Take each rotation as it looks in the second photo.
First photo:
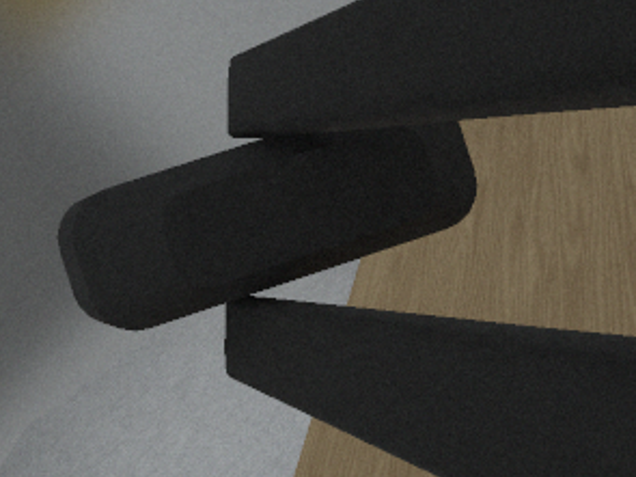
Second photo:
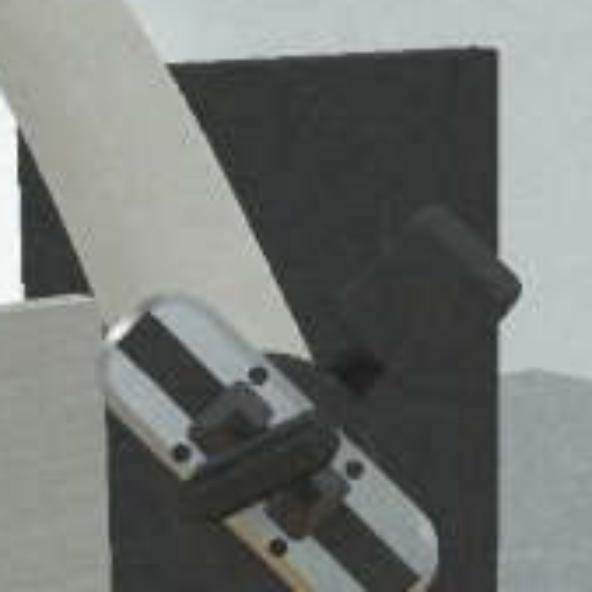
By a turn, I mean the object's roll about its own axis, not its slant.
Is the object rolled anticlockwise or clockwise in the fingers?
clockwise
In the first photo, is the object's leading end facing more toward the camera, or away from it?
away
